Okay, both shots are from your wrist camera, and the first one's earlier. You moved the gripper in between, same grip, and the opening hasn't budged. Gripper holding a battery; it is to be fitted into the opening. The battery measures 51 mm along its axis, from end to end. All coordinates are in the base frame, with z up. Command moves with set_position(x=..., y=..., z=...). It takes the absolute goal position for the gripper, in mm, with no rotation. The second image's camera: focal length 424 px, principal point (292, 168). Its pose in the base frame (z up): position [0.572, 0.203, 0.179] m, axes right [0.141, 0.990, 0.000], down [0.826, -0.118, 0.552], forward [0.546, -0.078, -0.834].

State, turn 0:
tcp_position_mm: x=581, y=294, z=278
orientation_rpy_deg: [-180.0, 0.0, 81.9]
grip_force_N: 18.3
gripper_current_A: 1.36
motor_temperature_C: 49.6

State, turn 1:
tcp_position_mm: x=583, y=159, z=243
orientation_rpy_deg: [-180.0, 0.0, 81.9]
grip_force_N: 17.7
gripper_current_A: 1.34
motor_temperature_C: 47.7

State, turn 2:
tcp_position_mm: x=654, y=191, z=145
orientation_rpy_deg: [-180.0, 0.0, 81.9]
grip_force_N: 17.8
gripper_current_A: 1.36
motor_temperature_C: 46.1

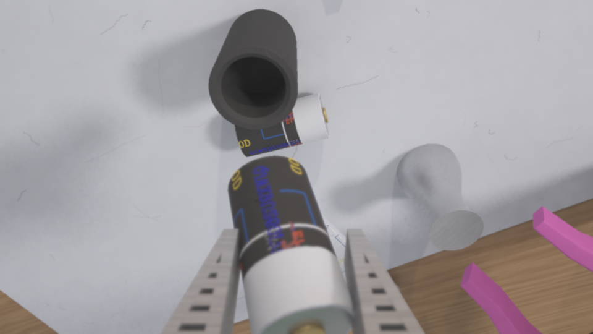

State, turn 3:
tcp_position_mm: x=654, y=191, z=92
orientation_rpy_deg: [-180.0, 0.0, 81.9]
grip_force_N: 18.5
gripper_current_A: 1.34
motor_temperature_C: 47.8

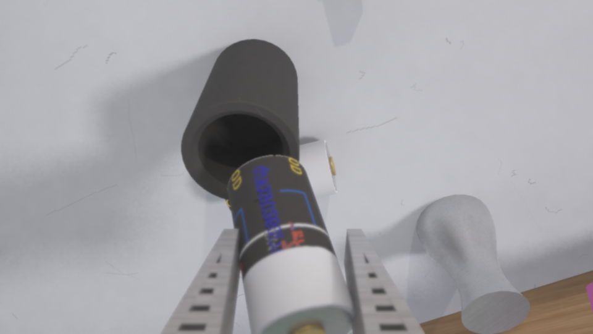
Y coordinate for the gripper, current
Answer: 191 mm
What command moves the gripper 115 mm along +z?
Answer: set_position(x=654, y=191, z=207)
